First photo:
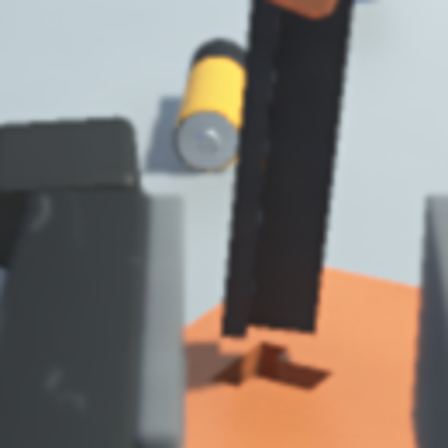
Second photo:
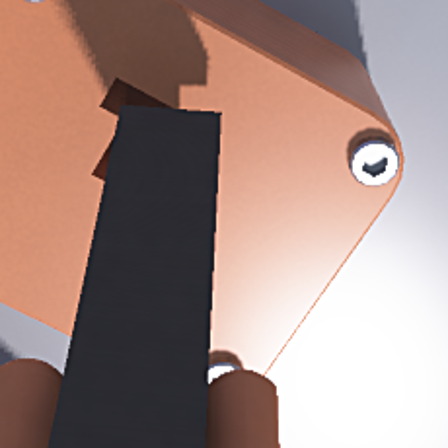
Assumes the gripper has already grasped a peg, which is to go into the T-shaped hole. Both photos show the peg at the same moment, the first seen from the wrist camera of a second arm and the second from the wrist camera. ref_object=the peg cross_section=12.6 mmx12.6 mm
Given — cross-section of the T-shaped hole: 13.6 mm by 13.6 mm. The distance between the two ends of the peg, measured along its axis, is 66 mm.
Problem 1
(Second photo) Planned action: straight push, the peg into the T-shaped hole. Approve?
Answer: Not yet. Tilt the peg's rear end 3 deg right and 7 deg towards the camera, pivoting on its leading end. Roll it 26 deg clockwise, as seen from its rear end. Move the peg 4.2 mm left and 1.3 mm away from the camera. Then slide it straight in.

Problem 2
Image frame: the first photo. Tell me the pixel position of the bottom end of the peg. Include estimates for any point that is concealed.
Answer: (270, 321)

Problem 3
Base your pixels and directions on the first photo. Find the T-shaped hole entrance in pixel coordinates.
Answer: (278, 370)

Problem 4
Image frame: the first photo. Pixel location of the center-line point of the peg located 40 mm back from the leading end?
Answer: (299, 44)

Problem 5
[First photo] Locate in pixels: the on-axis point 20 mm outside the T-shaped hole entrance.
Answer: (275, 233)

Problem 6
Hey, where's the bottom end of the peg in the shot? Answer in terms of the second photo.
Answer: (168, 151)

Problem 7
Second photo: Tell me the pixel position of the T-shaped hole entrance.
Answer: (136, 144)

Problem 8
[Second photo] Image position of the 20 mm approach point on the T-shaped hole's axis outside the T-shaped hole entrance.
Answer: (132, 206)

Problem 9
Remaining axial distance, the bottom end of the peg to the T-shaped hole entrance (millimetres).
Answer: 5.4 mm

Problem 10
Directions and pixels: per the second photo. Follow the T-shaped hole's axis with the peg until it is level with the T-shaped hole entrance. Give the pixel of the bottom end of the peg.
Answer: (168, 136)

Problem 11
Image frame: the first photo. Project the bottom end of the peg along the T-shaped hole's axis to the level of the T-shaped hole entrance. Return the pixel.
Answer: (271, 356)
